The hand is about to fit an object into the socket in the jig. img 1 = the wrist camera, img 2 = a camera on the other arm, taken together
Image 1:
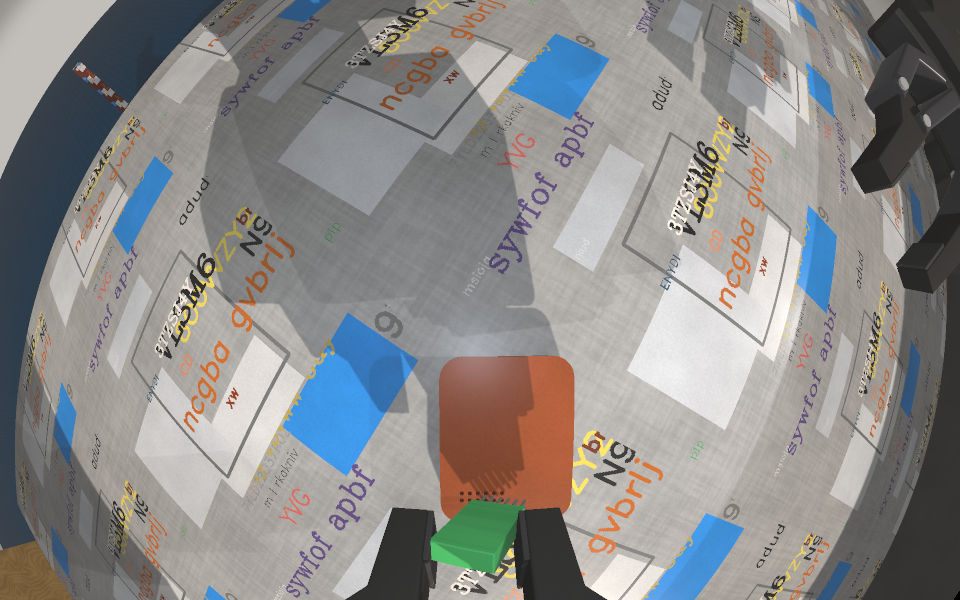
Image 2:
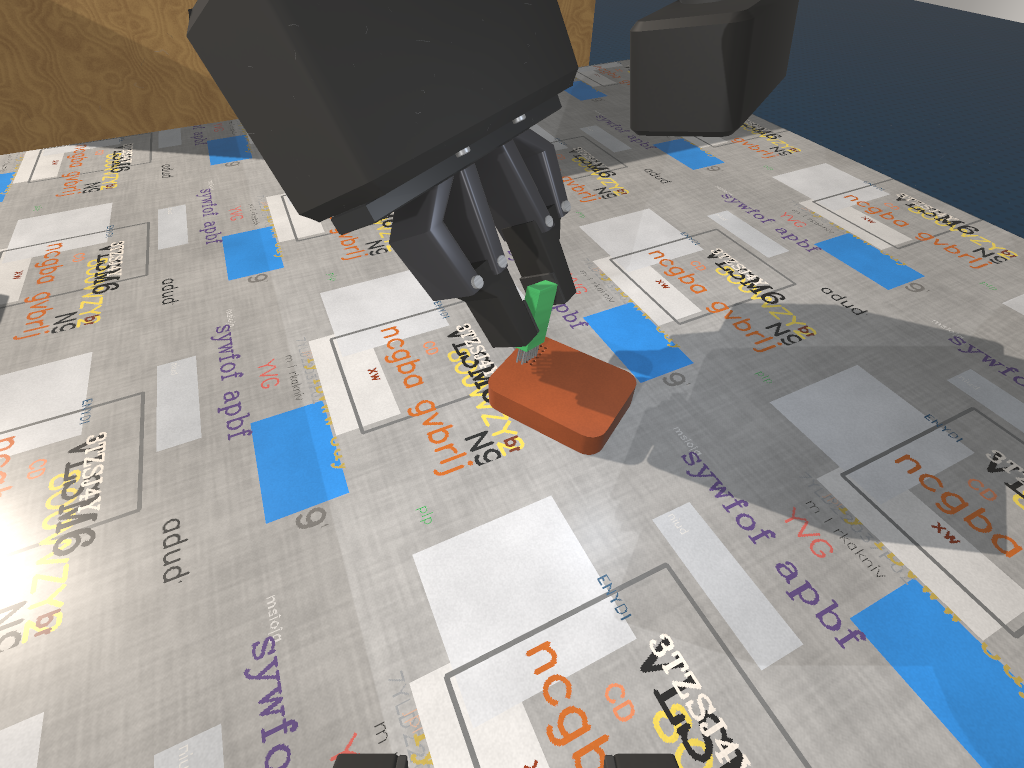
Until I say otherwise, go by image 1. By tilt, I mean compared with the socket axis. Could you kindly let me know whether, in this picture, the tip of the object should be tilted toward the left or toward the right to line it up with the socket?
The tip should be tilted toward the left.
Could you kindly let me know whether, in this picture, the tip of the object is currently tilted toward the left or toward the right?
The tip is tilted toward the right.
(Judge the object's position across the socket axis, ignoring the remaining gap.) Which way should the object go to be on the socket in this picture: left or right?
left
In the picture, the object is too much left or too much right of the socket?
Too much right
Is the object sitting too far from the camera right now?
Yes
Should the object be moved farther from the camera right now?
No
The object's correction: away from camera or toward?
Toward the camera.
